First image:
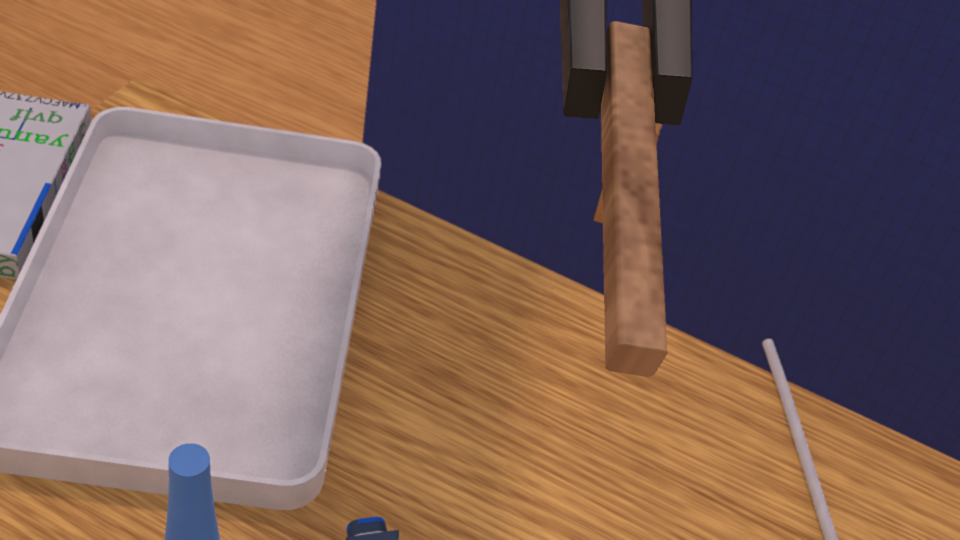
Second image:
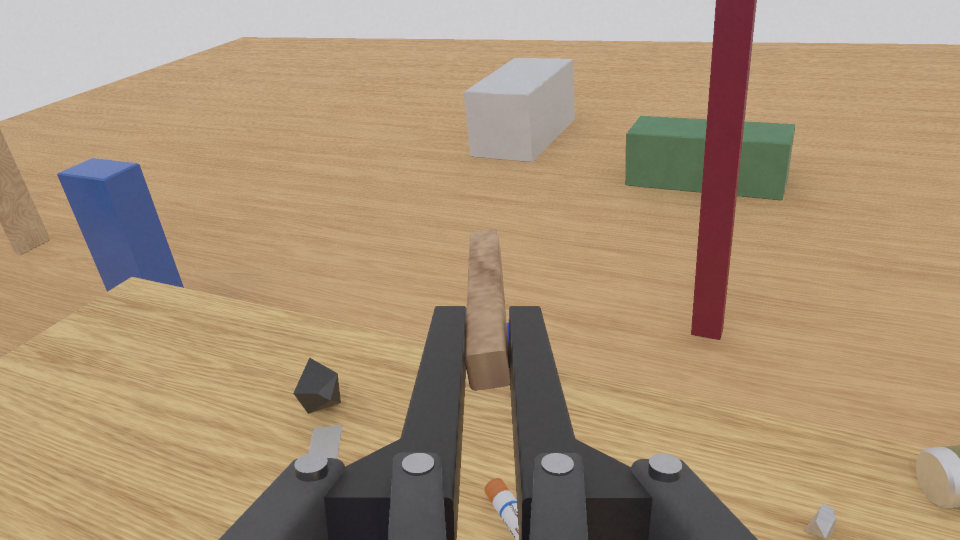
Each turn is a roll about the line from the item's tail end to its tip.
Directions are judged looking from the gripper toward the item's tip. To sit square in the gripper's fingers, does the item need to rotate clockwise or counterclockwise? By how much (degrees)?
Clockwise, 9 degrees
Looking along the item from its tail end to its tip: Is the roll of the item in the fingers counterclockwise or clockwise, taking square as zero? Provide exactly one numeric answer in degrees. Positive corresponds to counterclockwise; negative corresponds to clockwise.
9
